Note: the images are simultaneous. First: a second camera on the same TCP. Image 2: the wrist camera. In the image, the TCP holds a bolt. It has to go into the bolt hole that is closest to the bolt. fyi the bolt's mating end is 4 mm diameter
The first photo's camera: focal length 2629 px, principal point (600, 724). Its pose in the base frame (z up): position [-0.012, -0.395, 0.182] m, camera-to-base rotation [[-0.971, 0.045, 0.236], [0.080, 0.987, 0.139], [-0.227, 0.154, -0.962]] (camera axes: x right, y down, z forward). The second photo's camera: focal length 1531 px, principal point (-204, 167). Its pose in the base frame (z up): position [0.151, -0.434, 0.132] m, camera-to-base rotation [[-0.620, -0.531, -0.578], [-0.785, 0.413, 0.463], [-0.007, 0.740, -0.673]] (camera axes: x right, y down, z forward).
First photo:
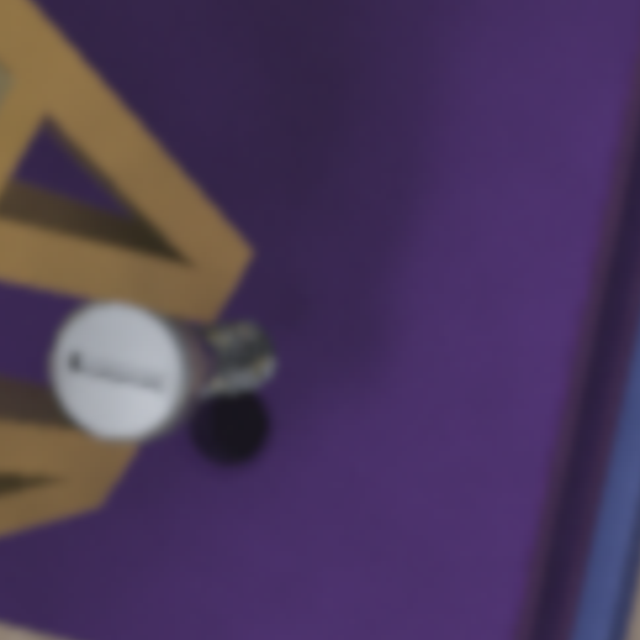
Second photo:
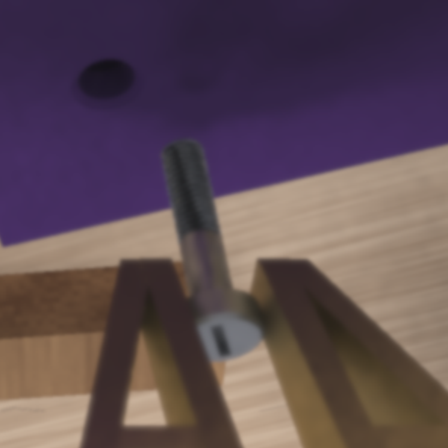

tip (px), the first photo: (244, 354)
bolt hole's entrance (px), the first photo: (223, 423)
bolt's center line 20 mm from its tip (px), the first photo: (126, 369)
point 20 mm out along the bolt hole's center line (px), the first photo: (92, 439)
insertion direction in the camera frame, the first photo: [0.23, -0.15, 0.96]
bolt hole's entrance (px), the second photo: (107, 84)
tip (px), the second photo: (181, 151)
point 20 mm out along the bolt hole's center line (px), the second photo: (136, 242)
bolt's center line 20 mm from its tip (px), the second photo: (218, 327)
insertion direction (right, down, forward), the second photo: [0.01, -0.74, 0.67]
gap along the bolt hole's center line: 7.7 mm
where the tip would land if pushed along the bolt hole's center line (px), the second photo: (169, 93)
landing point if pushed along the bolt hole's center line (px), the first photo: (289, 352)
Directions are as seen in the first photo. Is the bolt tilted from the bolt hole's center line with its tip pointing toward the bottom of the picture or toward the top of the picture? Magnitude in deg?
up, 2°
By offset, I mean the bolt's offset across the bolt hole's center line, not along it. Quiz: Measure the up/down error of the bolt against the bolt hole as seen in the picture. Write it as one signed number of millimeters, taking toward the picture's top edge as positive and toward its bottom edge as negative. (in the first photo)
+4.1 mm
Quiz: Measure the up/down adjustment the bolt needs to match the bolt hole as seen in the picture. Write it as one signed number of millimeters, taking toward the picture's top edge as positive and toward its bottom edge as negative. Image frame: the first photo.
-4.1 mm
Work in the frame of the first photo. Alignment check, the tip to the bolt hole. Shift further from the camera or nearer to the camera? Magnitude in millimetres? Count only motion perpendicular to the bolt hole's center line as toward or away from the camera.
further, 4.8 mm
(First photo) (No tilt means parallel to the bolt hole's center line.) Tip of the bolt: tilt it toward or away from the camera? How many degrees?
Toward, 3°
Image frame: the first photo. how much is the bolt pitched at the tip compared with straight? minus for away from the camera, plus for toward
-3°
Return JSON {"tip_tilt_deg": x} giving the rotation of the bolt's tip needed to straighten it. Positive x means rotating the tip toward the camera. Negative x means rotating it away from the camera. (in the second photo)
{"tip_tilt_deg": -3}
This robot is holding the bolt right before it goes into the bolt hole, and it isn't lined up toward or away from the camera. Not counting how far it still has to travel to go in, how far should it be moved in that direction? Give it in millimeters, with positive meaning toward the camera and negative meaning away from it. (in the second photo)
+3.0 mm
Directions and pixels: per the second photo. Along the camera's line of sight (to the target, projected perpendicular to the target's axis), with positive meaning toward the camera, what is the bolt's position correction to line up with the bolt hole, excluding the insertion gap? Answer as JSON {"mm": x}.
{"mm": 3.0}
